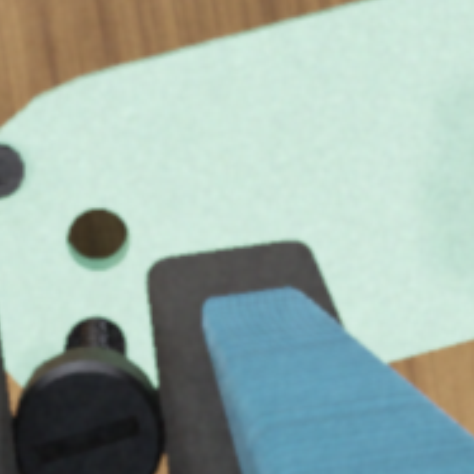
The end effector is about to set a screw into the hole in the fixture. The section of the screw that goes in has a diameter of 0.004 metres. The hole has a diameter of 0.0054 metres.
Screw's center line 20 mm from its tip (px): (89, 426)
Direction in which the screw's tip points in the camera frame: [0.00, -0.03, 1.00]
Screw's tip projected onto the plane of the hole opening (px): (87, 243)
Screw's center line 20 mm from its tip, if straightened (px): (102, 424)
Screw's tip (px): (96, 346)

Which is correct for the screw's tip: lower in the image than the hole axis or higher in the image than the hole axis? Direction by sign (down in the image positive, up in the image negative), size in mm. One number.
0

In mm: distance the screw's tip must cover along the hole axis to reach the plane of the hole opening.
Can't tell exactly when looking along the axis: about 38 to 55 mm. A look from the side would settle it.

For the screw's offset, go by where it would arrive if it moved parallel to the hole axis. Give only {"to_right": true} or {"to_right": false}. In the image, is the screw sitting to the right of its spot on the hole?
{"to_right": false}
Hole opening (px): (98, 239)

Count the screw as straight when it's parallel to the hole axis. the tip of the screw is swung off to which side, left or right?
right

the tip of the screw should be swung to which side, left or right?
left
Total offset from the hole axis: 1 mm
